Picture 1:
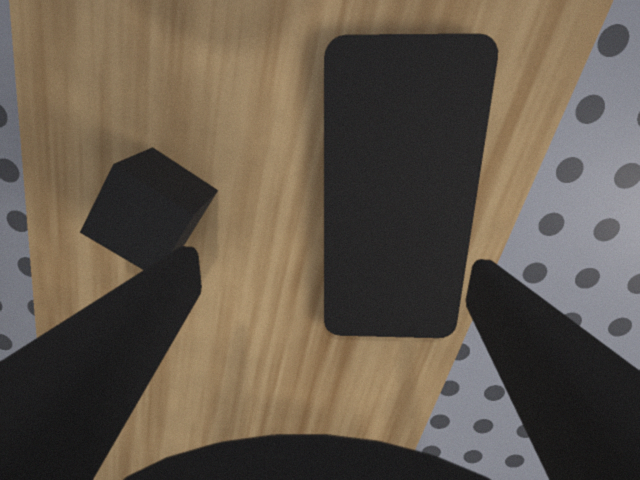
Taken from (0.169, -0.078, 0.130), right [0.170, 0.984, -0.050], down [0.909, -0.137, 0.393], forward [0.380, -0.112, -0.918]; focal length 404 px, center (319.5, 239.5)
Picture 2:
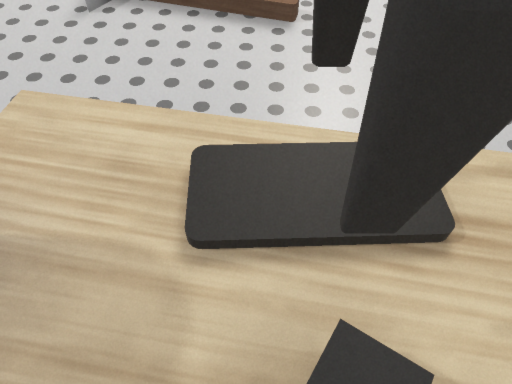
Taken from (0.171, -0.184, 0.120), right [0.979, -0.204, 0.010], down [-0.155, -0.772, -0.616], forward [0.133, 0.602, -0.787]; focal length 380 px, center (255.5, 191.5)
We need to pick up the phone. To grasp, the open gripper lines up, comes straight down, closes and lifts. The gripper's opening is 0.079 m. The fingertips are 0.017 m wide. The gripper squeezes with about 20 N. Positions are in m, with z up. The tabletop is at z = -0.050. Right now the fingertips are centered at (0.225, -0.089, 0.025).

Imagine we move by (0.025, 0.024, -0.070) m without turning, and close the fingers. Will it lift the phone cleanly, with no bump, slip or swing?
Yes.
